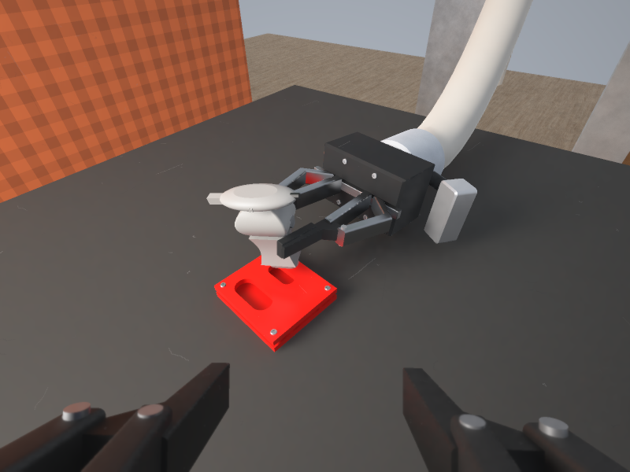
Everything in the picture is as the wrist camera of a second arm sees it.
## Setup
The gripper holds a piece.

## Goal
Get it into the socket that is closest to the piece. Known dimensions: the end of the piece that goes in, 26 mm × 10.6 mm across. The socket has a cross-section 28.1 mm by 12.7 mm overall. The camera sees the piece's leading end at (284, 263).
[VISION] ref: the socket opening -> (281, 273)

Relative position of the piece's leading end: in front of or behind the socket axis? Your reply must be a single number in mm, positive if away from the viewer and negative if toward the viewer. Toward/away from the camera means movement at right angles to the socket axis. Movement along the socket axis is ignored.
-1.5
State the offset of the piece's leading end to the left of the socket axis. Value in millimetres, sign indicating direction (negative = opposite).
-3.6
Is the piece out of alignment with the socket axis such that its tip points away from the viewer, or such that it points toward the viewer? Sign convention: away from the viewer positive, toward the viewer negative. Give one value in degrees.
+3
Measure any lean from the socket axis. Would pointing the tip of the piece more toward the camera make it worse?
No
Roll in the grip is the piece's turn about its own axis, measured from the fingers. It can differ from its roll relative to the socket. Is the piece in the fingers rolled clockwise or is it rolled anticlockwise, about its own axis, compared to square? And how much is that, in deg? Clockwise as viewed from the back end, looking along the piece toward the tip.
31° anticlockwise
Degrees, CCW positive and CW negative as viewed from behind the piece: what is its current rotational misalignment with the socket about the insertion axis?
31°
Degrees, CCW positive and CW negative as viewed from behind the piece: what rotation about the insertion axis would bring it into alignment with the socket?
-31°
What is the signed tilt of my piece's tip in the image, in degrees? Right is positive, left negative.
11°
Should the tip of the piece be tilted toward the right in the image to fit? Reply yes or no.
no
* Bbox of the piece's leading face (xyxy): [270, 258, 298, 268]
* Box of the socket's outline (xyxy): [268, 264, 294, 284]
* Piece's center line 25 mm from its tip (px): (276, 243)
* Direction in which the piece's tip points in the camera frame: [0.19, 0.69, 0.70]
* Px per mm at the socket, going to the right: 1.2
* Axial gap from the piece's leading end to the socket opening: 13.9 mm
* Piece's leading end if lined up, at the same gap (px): (279, 262)
